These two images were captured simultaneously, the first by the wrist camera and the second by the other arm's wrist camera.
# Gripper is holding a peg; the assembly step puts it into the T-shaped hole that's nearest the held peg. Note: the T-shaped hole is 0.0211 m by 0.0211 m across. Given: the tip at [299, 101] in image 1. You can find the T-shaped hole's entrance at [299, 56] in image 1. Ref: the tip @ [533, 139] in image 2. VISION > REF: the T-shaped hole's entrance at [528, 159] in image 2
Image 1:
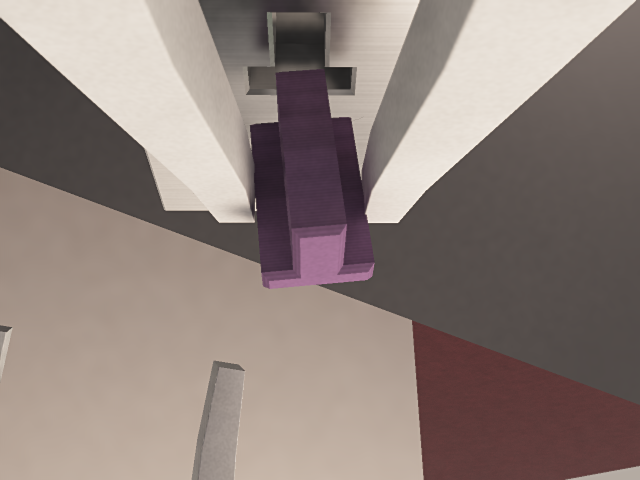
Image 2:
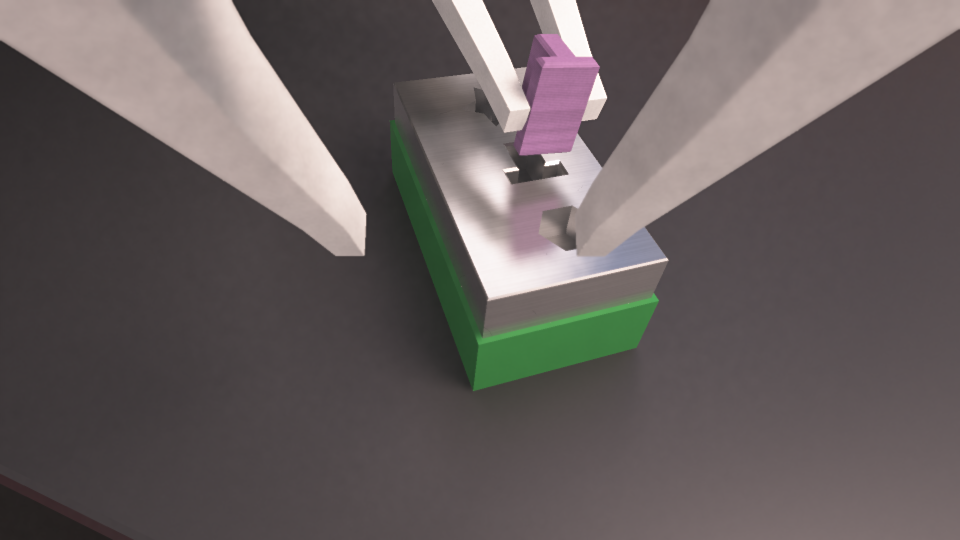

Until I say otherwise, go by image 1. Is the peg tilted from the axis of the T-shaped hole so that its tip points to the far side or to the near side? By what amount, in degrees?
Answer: 0°

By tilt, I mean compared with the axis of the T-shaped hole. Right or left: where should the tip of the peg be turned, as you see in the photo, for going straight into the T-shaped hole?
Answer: right

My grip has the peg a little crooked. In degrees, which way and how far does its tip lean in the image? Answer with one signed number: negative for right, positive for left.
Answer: 6°

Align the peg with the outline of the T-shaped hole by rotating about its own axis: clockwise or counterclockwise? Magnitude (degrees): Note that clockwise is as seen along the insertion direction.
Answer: 0°

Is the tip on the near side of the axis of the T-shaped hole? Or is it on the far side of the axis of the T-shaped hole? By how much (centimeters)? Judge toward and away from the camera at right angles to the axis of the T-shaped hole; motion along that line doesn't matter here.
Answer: far side, 0.1 cm
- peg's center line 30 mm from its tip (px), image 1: [316, 238]
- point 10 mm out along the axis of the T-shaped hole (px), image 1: [299, 96]
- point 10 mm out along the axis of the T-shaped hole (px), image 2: [532, 137]
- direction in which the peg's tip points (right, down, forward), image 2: [-0.17, 0.67, 0.72]
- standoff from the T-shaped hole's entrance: 1.0 cm
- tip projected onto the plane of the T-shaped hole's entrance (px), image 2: [530, 162]
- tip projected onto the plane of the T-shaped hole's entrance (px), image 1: [300, 61]

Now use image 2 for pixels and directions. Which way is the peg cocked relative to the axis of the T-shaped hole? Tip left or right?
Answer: left

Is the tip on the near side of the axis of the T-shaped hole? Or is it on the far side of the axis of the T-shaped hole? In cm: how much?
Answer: near side, 0.1 cm

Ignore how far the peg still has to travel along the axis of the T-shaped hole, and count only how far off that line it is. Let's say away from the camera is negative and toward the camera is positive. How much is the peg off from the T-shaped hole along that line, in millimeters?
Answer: +1 mm
